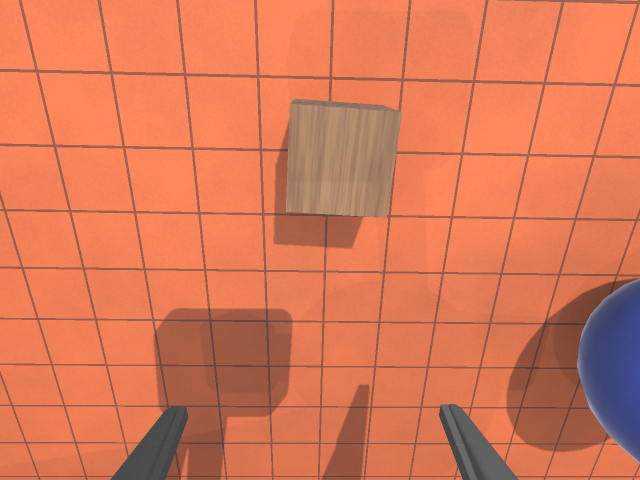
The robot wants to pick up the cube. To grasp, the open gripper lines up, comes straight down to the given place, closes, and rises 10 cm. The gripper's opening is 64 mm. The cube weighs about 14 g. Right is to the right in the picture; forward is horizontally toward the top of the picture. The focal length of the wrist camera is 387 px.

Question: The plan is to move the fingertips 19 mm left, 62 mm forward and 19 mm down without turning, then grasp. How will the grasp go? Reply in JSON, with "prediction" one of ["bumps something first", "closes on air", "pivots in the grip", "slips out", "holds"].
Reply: {"prediction": "closes on air"}
